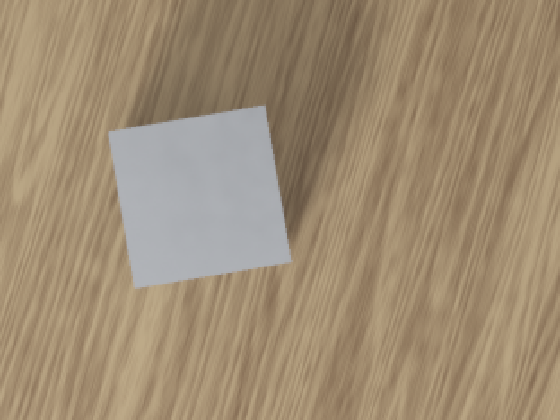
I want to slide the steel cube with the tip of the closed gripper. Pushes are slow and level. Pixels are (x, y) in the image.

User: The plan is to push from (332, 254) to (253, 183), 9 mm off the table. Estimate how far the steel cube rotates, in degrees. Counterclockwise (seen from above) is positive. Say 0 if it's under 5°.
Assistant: 16
